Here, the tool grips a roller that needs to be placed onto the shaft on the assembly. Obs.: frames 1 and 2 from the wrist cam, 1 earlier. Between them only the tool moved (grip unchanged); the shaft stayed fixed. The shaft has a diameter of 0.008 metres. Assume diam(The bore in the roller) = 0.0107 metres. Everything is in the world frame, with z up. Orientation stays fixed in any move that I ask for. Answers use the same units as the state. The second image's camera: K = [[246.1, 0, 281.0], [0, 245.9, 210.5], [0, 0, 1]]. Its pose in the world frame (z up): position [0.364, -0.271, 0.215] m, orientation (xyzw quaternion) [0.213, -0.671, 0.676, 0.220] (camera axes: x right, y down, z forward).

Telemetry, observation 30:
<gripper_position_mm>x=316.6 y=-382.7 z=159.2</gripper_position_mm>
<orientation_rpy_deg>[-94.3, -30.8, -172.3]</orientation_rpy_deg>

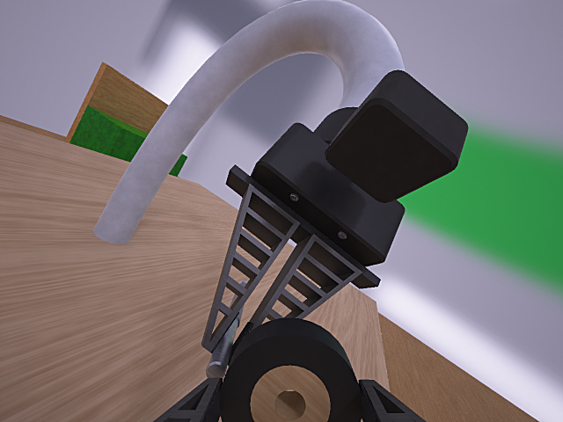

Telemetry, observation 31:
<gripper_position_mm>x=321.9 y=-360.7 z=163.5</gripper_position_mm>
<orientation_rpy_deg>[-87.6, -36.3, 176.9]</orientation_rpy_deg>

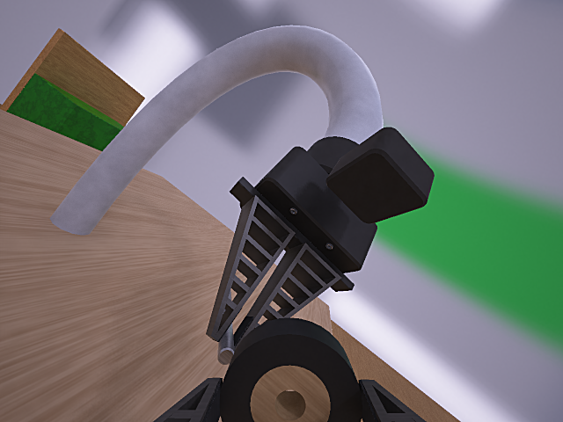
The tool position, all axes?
x=321.9 y=-360.7 z=163.5
